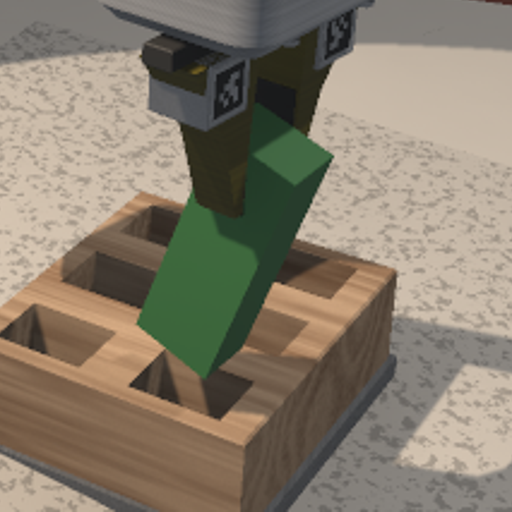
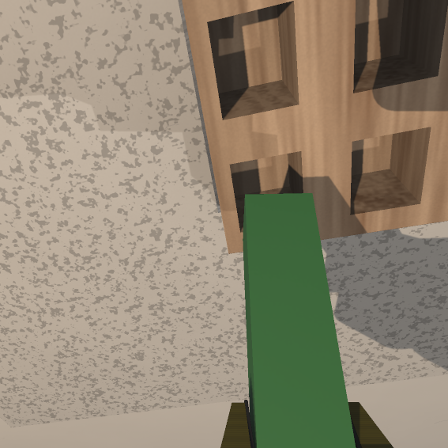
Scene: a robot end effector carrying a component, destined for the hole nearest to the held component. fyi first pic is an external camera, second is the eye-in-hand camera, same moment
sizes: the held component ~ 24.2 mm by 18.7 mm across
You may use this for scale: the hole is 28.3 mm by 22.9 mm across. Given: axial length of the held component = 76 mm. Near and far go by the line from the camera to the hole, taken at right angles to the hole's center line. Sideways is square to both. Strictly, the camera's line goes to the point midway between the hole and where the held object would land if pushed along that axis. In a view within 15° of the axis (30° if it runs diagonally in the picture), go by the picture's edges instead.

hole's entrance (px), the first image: (191, 383)
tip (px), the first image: (188, 336)
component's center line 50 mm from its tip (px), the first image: (244, 213)
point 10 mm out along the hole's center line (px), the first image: (193, 353)
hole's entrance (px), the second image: (268, 194)
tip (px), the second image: (274, 217)
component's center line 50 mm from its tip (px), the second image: (290, 387)
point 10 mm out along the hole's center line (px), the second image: (274, 210)
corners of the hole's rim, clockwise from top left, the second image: (229, 164), (301, 151), (304, 222), (240, 232)
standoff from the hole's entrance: 16 mm
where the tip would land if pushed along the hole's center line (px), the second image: (266, 191)
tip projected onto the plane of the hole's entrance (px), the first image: (185, 383)
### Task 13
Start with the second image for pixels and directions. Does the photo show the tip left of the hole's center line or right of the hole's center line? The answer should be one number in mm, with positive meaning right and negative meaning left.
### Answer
-1
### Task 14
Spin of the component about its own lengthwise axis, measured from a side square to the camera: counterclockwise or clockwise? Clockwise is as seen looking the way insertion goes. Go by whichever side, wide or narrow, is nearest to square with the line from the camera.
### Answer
clockwise
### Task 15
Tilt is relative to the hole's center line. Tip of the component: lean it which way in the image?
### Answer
Left
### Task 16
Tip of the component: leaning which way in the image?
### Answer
Right
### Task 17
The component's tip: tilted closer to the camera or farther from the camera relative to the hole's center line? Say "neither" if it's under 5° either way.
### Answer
closer
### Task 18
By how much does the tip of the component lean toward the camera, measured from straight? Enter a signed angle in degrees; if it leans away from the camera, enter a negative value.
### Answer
18°
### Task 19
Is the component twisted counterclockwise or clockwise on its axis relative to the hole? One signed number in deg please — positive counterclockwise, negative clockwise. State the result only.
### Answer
-7
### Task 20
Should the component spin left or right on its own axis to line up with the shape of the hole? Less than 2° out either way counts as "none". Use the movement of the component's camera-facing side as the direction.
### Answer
left
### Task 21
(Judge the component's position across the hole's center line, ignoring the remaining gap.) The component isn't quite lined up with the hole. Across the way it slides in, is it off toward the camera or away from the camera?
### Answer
toward
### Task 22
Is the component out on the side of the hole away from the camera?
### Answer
No
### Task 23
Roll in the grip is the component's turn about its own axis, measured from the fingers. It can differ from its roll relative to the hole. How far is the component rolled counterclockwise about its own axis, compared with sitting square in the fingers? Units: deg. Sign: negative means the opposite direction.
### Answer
+3
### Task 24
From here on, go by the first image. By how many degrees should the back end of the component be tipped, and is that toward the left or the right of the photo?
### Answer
14°, toward the left.
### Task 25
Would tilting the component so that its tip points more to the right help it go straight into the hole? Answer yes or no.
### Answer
yes
